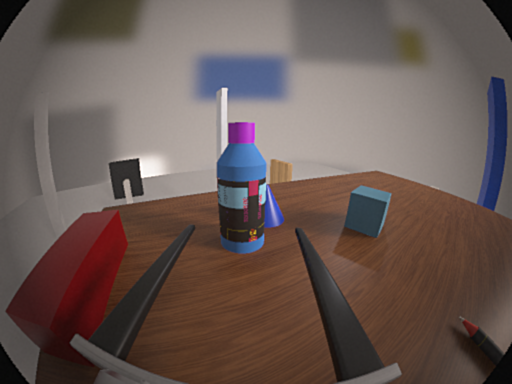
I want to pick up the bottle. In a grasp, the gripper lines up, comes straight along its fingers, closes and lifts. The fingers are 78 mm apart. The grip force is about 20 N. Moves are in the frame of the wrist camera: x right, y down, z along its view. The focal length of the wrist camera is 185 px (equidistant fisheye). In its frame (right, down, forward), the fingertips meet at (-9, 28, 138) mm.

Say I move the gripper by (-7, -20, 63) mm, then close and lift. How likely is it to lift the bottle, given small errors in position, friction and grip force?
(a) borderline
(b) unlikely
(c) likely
c

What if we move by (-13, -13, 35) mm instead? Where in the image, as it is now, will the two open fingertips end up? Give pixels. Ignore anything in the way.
(193, 206) and (273, 208)

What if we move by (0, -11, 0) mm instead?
(194, 213) and (295, 216)

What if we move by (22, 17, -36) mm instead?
(211, 266) and (338, 265)

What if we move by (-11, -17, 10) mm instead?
(185, 204) and (278, 207)

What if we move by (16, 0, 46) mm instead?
(224, 219) and (300, 220)

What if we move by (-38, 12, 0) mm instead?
(155, 237) and (245, 245)

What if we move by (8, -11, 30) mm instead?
(213, 209) and (297, 211)

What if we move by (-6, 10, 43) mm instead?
(203, 229) and (280, 231)
